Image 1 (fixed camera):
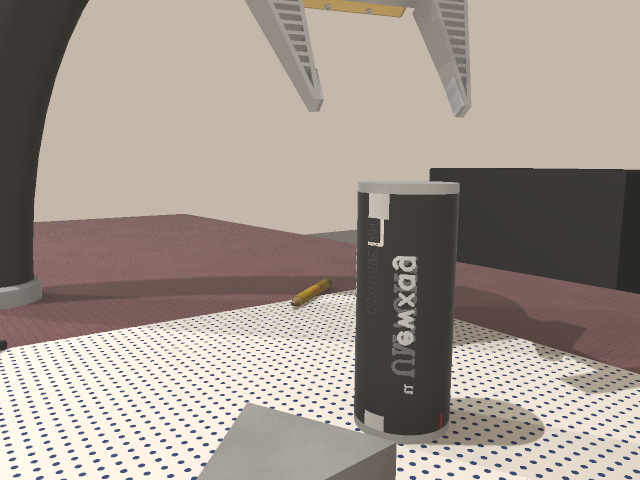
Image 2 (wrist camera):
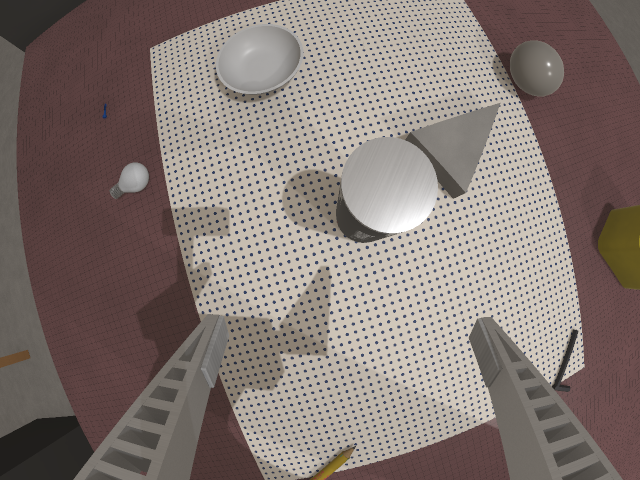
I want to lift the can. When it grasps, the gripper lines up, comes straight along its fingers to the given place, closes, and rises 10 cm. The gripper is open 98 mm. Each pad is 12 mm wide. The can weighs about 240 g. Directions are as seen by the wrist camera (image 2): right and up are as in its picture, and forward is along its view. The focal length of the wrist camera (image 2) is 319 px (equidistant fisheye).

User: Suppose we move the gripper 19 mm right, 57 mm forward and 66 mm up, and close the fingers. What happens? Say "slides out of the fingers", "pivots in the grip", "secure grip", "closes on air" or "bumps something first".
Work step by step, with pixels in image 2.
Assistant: Open fingertips: (289, 181) and (458, 187)
Their height above the table: 124 mm
Way in: clear.
The fingers overlap it by 16 mm from their tips.
Width at the pads: 52 mm
Once gripped, the pads press on it head-on.
Weight: about 240 g
Center of mass: (373, 203)
The pads can hold that.
Answer: secure grip
